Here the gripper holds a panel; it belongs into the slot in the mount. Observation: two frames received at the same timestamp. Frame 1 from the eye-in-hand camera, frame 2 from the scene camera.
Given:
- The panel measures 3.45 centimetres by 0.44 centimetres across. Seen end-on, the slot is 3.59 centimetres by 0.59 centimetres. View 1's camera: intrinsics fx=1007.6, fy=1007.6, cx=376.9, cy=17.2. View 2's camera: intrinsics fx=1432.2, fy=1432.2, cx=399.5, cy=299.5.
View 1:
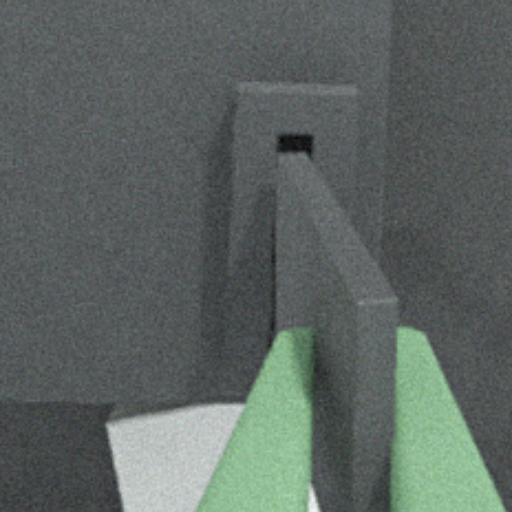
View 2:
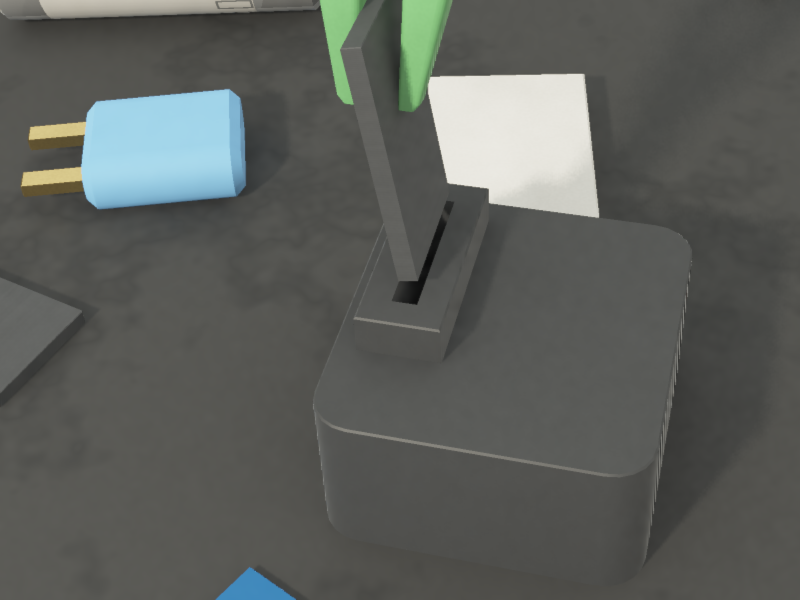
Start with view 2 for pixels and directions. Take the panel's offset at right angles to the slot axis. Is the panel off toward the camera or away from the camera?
away from the camera
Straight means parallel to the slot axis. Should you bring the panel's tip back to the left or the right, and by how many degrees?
The left, 9°
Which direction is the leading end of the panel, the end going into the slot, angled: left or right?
right
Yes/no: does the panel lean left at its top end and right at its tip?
yes
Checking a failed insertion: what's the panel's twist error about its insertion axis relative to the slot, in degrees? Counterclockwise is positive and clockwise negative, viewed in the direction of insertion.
2°
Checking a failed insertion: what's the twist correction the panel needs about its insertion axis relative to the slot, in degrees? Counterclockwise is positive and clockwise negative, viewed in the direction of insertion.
-2°
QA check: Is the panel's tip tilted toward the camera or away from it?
The tip is tilted 7° toward the camera.
